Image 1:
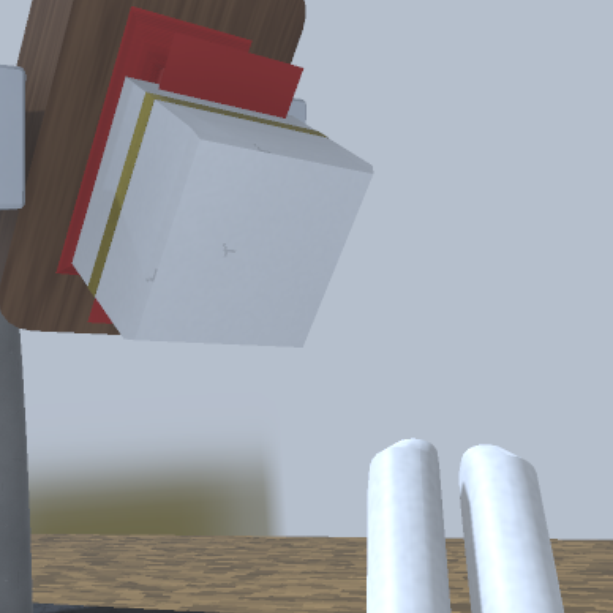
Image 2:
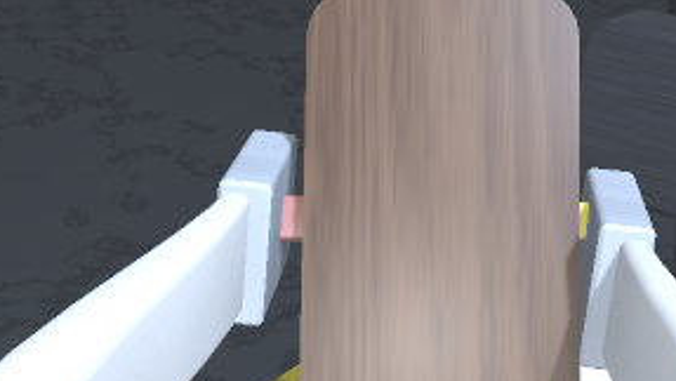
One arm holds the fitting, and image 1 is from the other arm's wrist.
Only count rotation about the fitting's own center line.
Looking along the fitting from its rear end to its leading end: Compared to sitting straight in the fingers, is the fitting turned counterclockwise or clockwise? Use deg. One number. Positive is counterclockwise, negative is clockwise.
6
